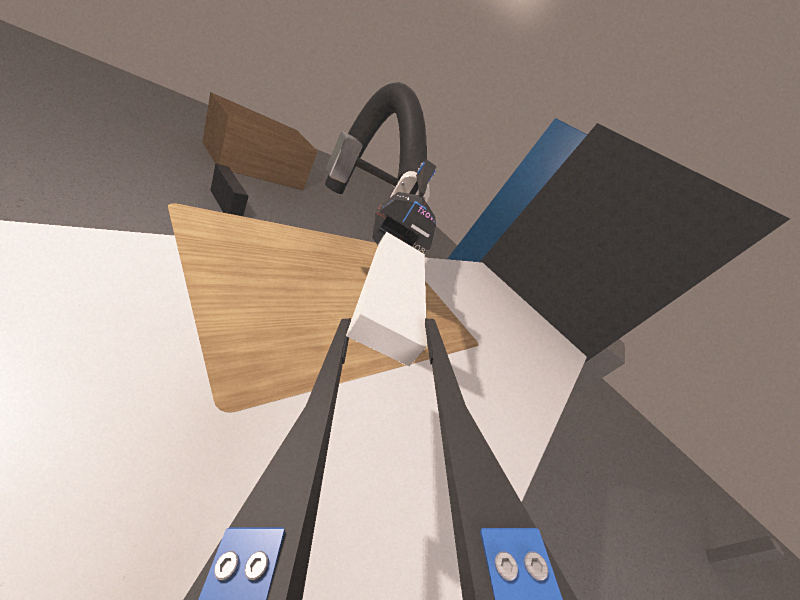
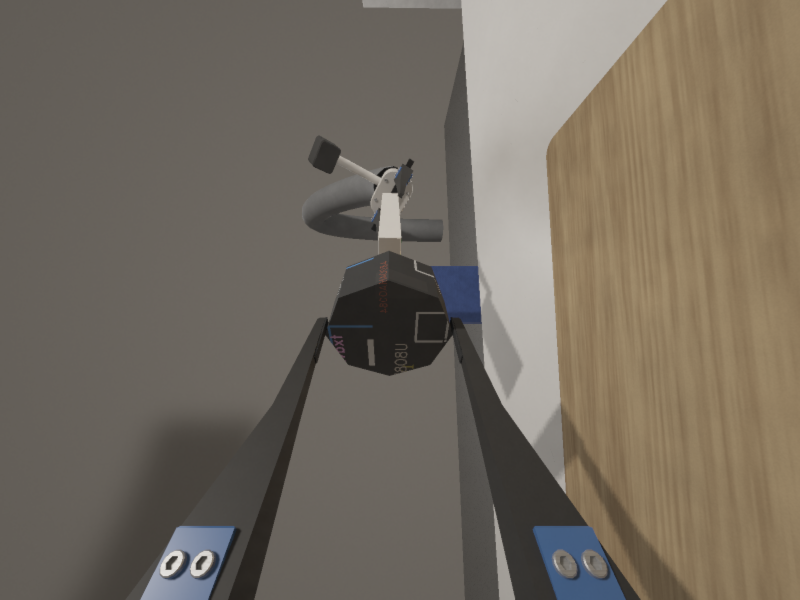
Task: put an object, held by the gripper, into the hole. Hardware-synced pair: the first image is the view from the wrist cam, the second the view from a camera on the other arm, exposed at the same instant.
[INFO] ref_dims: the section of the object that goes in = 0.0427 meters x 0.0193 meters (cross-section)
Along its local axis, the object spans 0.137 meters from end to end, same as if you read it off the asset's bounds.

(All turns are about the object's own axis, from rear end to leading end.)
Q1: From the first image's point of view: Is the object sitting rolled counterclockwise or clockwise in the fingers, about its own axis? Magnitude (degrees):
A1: 30° clockwise
